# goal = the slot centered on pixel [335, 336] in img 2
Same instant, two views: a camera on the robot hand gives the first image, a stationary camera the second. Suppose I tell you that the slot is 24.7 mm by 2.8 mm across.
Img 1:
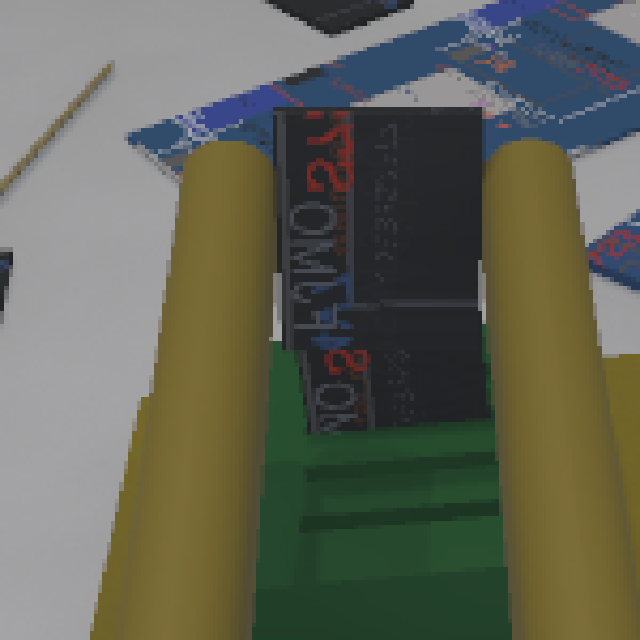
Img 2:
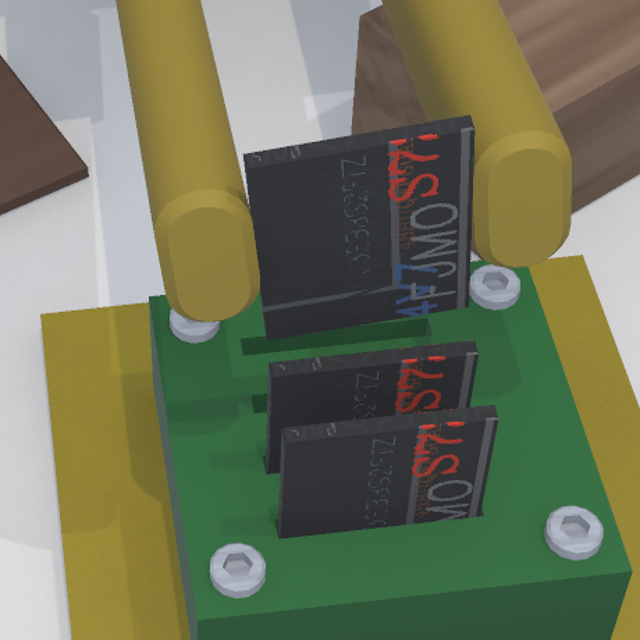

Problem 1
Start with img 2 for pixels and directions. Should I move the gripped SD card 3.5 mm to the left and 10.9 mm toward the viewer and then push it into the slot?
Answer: Not yet. That move goes the wrong way. Swing the gripped SD card's upper end 5 degrees to the right and 4 degrees away from the viewer, pivoting on its lower end. Move the gripped SD card 3.5 mm to the left and 10.9 mm away from the viewer. Then slide it straight in.
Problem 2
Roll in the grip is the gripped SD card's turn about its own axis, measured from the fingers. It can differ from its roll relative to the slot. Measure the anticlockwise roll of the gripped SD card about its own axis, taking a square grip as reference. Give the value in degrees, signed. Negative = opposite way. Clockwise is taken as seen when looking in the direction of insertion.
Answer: -1
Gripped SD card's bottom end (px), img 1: (380, 346)
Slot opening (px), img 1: (400, 516)
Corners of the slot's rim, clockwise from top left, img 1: (300, 517), (500, 499), (501, 515), (298, 533)
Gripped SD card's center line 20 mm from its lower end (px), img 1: (379, 202)
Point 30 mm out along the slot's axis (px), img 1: (374, 316)
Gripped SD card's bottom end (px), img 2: (366, 317)
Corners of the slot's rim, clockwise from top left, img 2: (239, 338), (427, 318), (432, 334), (243, 355)
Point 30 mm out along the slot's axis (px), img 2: (347, 176)
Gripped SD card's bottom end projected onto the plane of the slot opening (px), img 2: (357, 406)
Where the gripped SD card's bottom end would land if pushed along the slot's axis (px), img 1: (394, 456)
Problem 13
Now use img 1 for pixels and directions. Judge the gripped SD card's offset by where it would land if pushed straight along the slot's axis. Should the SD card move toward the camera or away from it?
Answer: toward
